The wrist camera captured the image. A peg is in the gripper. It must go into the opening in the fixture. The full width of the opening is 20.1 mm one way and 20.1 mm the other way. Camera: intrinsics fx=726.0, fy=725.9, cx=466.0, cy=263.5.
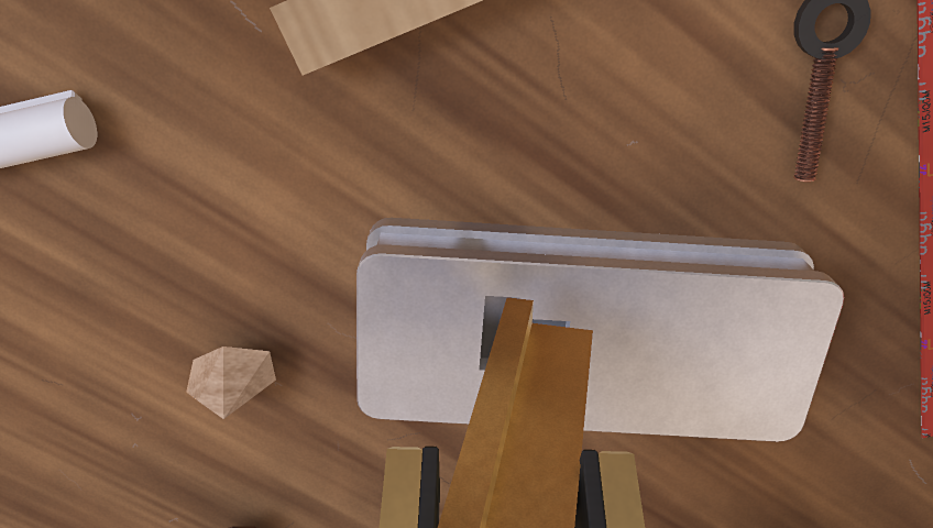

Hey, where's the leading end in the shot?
(547, 339)
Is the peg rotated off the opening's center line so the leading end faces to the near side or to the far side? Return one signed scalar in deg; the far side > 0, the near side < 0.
-2
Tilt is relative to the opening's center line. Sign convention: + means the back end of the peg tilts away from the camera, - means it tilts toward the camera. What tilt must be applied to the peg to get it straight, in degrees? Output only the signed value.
-2
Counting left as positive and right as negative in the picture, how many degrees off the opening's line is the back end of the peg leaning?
11°
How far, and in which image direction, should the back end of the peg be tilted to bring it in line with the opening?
11° to the right
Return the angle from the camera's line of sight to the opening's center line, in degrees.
31
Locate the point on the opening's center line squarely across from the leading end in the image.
(530, 381)
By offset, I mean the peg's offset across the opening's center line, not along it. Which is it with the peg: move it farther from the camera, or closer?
Move it farther from the camera, 9.7 mm.
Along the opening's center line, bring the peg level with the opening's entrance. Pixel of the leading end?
(540, 297)
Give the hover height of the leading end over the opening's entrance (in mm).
18.3
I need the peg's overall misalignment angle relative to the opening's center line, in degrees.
12
